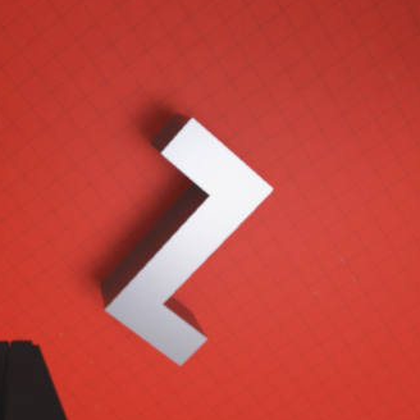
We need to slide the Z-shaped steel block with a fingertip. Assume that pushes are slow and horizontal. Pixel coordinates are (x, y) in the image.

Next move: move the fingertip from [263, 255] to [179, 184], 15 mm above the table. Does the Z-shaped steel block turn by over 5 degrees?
Yes
